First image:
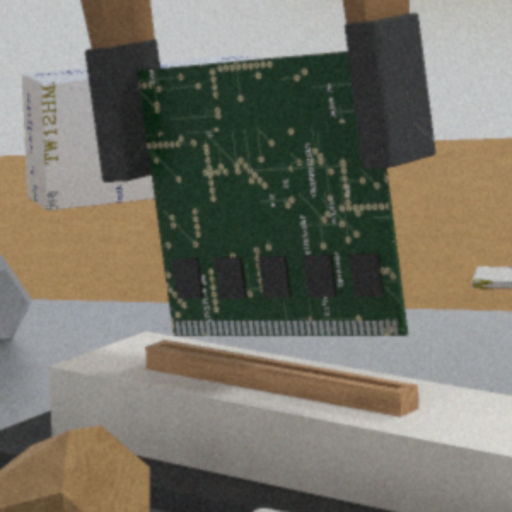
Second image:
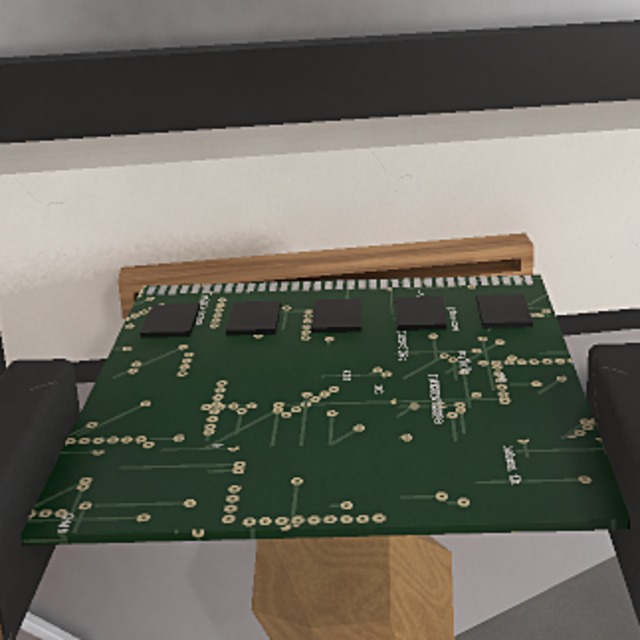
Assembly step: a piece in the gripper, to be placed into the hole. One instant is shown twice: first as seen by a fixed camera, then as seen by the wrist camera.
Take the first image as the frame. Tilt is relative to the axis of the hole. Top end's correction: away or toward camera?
toward

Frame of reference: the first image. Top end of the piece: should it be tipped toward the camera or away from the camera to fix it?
toward

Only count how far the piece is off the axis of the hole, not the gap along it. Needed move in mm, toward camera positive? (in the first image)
1.5 mm

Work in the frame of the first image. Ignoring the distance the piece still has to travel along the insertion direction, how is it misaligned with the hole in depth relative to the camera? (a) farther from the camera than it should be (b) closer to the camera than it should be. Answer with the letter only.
a

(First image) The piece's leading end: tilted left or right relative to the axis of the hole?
right

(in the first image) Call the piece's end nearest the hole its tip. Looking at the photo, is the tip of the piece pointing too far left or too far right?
It's pointing too far right.

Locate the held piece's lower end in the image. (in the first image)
(286, 335)

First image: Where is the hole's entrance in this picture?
(277, 365)

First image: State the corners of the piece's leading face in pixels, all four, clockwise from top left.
(177, 336), (181, 335), (403, 335), (399, 336)

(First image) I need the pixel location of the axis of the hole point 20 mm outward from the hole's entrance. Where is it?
(274, 286)

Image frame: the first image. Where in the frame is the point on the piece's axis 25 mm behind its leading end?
(273, 237)

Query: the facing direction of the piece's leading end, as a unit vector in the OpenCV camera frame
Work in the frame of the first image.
[0.13, 0.99, 0.07]

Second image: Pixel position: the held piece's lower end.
(341, 283)

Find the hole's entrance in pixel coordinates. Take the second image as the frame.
(332, 281)

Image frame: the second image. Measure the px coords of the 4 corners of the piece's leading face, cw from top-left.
(151, 285), (532, 274), (532, 282), (151, 293)

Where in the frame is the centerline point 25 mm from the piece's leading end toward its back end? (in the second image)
(337, 350)

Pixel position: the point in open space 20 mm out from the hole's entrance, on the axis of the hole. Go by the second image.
(344, 332)

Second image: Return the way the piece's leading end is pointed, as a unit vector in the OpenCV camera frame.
[0.00, -0.32, 0.95]

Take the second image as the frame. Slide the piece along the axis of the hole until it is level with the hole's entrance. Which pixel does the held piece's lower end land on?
(337, 267)

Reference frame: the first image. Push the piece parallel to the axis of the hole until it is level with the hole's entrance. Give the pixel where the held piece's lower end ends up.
(287, 363)

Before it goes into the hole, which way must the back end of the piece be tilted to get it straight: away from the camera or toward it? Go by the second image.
The back end must be tilted 2.4° away from the camera.

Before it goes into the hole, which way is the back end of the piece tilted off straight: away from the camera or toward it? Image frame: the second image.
The back end is tilted 2.4° toward the camera.
